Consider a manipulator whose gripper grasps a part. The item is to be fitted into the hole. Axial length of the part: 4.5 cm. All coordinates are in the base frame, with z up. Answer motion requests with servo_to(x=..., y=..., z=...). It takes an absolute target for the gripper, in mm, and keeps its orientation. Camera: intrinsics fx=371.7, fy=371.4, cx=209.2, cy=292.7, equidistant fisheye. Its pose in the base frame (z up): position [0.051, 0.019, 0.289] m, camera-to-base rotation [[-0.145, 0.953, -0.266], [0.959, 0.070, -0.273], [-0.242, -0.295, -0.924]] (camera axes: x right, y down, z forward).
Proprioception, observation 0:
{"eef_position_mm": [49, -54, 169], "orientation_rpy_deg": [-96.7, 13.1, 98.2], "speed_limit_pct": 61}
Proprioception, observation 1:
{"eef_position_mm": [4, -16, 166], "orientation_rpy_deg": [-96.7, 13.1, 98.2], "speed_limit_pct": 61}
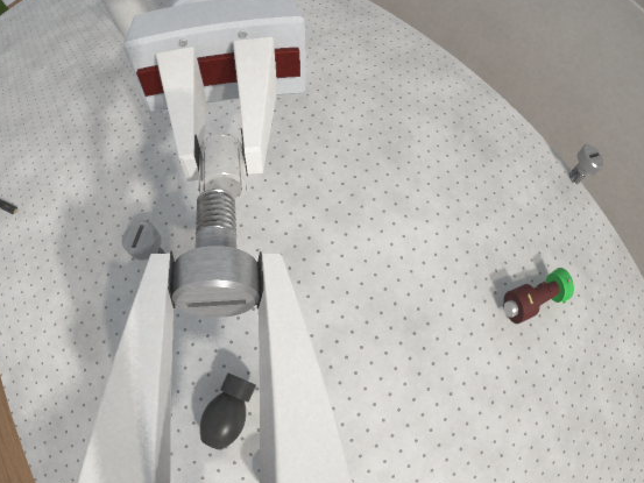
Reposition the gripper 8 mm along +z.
servo_to(x=4, y=-16, z=174)
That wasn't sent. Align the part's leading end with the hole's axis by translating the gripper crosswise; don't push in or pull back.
servo_to(x=4, y=-14, z=163)
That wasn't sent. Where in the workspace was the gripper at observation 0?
[49, -54, 169]
